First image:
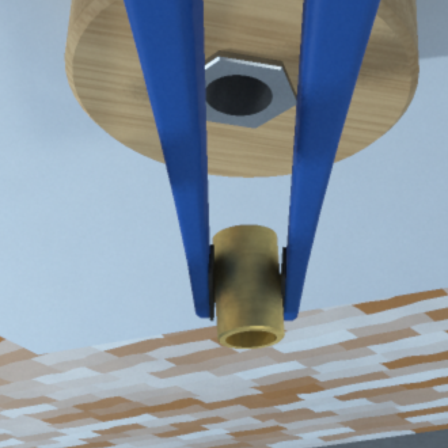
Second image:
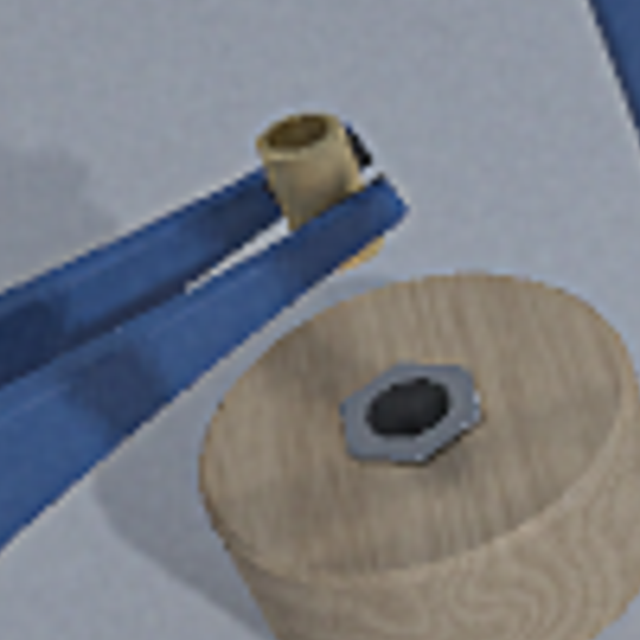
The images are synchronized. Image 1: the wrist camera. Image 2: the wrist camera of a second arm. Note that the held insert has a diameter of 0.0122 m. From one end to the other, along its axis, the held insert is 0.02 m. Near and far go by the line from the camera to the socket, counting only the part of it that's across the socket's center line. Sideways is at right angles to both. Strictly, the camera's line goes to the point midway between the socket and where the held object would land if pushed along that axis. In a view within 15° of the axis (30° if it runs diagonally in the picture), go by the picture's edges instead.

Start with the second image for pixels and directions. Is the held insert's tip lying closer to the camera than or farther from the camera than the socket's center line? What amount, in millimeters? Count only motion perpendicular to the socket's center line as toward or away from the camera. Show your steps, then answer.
The second image: tip at x=342, y=248, socket at x=408, y=408
The first image: tip at x=244, y=238, socket at x=238, y=96
Let g be the gap along the axis, d the offset away from the second image's camera, and s the offset to the right in the second image
s ≈ 0.3 mm
In the second image it looks 25.3 mm out along the axis: 0.76 g + 0.65 d = 25.3
In the first image it looks 2.3 mm across the axis (right is positive): 1.0 d - 0.07 s = 2.3
Solving: g = 31.3 mm, d = 2.3 mm
So: 2.3 mm farther
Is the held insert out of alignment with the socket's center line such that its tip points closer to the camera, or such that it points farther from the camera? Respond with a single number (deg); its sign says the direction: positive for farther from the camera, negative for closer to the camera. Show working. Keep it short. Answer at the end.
Tip at x=342, y=248
10 mm back along its center line: x=321, y=191
If it were straight, that would be at x=320, y=195
The difference has a component of 3.8 px farther from the camera
At about 4.08 px/mm, that's 3.8 / 4.08 = 0.9 mm
Its tail end leans asin(0.9 / 10) = 5° that way, so its tip points closer to the camera
So: -5
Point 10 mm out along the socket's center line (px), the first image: x=236, y=139
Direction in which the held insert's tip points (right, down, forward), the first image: [-0.06, -0.94, 0.33]
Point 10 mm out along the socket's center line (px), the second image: x=389, y=363
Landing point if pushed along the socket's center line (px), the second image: x=406, y=399
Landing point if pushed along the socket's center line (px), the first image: x=249, y=98
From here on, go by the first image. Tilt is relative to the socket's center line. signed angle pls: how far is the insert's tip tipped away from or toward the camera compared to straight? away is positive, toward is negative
-2°
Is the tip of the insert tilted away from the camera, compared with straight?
No
